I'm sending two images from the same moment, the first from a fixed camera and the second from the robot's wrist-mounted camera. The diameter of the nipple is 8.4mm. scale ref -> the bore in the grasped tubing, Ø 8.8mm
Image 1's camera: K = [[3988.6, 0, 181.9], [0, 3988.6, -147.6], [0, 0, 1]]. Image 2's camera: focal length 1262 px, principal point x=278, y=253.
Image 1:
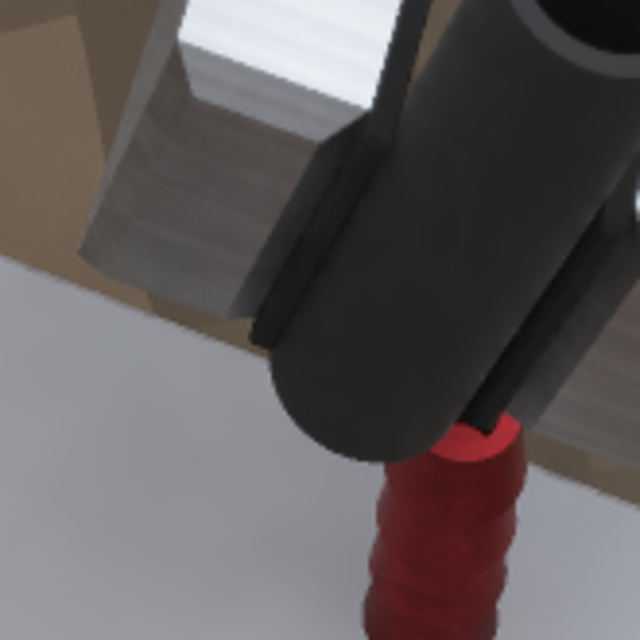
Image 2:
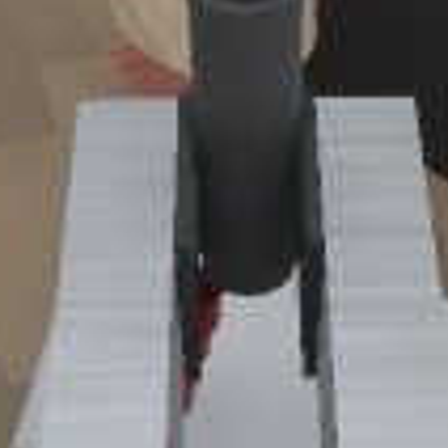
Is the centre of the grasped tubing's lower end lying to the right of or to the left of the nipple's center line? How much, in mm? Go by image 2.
Right, 5 mm
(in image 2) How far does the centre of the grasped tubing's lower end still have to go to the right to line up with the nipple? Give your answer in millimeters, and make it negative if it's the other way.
-5
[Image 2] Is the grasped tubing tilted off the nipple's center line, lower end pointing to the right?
Yes
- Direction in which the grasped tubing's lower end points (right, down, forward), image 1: [-0.24, 0.55, 0.80]
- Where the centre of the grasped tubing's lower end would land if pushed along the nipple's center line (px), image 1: x=360, y=408
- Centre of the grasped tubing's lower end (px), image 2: x=249, y=261
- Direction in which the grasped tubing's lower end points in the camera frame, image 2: [-0.01, 0.65, 0.76]
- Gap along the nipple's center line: 4 mm
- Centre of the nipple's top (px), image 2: x=197, y=284
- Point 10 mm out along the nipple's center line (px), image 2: x=212, y=231
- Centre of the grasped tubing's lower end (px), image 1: x=365, y=373
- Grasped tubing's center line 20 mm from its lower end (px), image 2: x=247, y=143
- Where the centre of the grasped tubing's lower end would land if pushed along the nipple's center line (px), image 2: x=242, y=281
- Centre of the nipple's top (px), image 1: x=463, y=411
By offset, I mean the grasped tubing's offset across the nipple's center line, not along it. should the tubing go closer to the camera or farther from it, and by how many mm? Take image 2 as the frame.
closer to the camera, 3 mm
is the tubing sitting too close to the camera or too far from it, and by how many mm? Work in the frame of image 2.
too far from the camera, 3 mm
